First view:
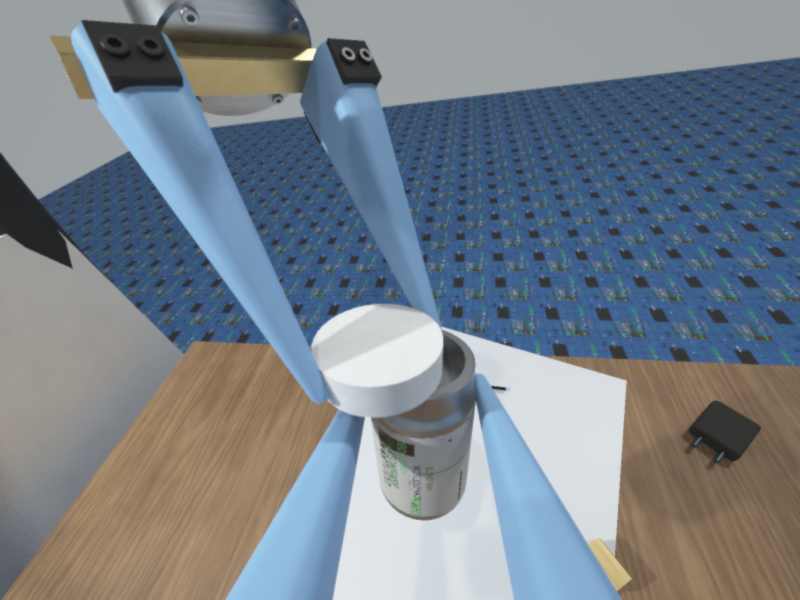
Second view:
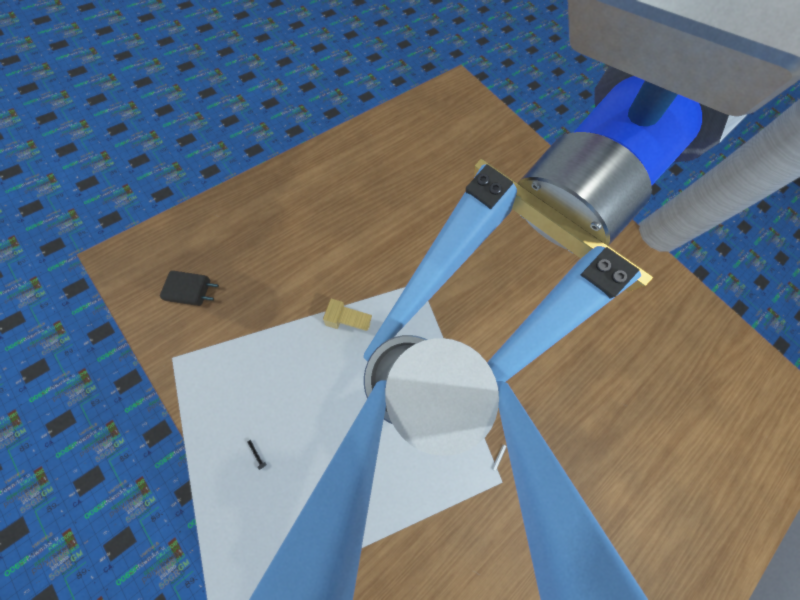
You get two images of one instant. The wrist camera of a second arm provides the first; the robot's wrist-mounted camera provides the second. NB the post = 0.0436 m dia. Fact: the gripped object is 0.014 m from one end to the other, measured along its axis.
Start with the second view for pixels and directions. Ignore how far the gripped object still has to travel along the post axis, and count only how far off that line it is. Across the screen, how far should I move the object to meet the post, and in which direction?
15.9 mm to the left

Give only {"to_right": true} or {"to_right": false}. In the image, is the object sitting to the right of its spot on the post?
{"to_right": true}

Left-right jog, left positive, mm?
15.9 mm

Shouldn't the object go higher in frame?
Yes

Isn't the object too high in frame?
No

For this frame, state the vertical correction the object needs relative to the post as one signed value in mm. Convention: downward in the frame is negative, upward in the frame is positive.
+6.4 mm
